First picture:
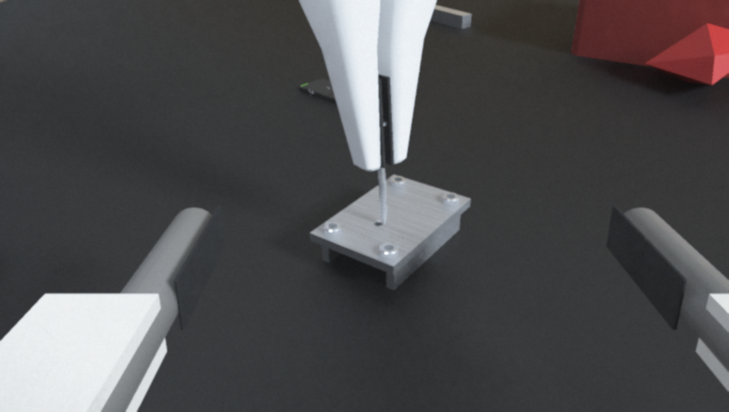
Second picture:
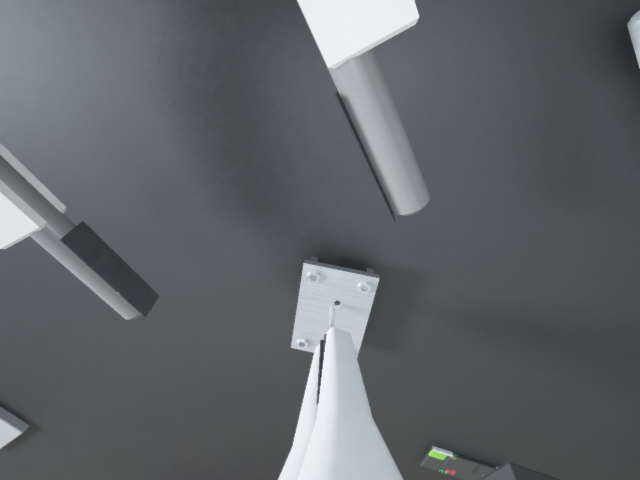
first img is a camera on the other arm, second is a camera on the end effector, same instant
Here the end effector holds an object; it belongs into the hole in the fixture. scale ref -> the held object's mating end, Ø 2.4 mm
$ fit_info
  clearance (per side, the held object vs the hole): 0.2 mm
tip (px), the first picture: (384, 224)
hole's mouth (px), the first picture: (378, 223)
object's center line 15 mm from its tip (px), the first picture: (382, 183)
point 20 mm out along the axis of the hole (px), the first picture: (377, 172)
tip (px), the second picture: (332, 304)
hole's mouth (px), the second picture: (337, 303)
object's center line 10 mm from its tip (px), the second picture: (332, 319)
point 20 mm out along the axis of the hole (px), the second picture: (332, 332)
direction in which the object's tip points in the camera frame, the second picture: [0.03, -0.53, 0.85]
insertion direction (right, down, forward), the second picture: [0.13, -0.46, 0.88]
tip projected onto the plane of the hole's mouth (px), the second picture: (332, 303)
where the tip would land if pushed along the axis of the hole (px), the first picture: (384, 224)
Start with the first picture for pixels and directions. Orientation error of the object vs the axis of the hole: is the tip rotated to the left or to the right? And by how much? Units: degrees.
right, 3°
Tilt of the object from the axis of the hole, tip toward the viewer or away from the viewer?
toward
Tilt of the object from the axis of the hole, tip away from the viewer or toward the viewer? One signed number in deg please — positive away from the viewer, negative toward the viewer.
-6
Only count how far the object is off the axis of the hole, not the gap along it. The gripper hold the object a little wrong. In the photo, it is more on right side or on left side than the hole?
Right side
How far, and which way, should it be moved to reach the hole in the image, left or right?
2 mm left
